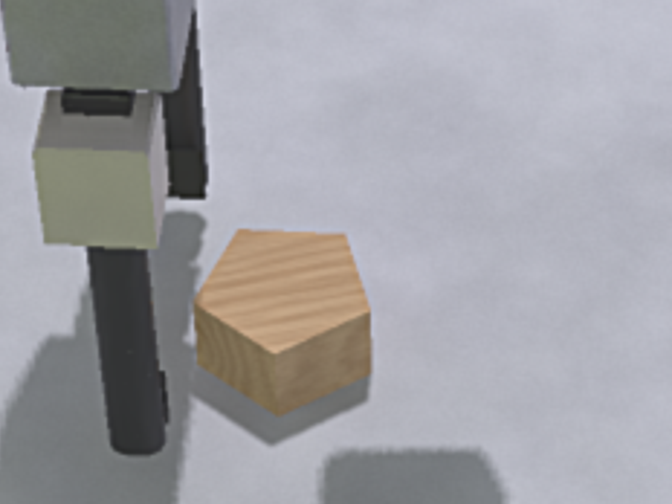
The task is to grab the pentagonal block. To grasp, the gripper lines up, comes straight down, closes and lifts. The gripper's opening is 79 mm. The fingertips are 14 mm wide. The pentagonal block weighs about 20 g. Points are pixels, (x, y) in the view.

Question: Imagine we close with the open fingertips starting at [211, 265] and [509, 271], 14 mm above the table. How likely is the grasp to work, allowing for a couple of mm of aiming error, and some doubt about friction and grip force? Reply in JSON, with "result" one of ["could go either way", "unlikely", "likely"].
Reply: {"result": "could go either way"}
